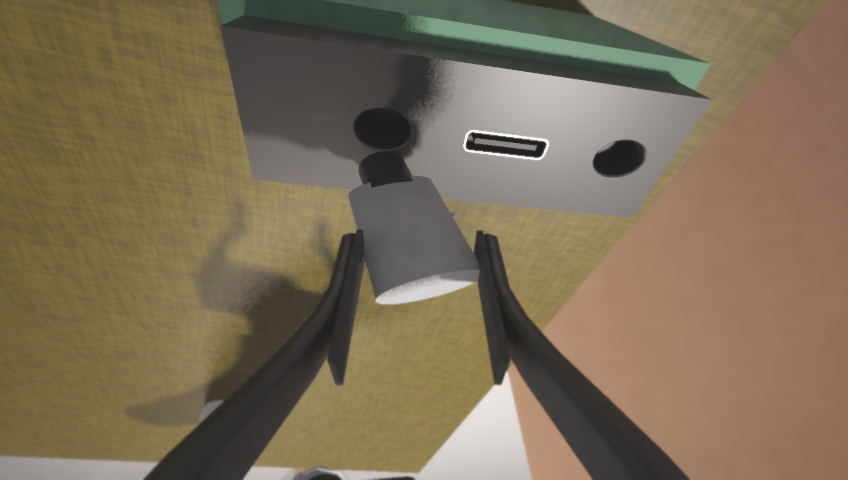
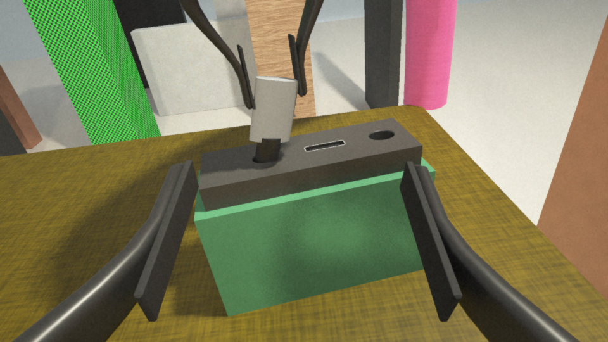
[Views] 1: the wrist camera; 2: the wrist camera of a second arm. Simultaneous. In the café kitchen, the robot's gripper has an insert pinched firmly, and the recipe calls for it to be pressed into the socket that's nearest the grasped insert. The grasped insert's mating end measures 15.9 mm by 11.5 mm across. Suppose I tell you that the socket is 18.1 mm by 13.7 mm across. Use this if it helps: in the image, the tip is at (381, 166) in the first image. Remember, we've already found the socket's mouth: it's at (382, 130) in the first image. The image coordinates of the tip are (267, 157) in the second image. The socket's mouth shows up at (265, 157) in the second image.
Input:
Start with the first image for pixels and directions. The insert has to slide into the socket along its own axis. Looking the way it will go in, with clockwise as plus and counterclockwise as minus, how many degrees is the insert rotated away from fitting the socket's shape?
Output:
-7°
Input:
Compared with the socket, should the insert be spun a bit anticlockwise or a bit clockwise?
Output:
clockwise
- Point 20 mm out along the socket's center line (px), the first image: (378, 160)
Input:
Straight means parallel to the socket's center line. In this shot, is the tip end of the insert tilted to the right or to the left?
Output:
It's tilted to the left.
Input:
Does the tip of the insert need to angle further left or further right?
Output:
Further right
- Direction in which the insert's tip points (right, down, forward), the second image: [-0.18, 0.85, 0.50]
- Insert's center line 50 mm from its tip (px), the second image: (277, 83)
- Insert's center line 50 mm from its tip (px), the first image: (428, 277)
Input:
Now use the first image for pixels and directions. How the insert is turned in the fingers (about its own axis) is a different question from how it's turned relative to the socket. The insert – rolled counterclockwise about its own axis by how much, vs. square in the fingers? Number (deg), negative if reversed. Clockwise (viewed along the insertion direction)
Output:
-1
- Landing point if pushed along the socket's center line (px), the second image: (268, 164)
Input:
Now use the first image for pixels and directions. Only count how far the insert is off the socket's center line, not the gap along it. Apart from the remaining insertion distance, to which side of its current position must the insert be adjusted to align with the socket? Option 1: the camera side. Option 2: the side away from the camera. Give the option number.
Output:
1
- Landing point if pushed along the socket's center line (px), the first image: (382, 158)
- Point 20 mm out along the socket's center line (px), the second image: (260, 131)
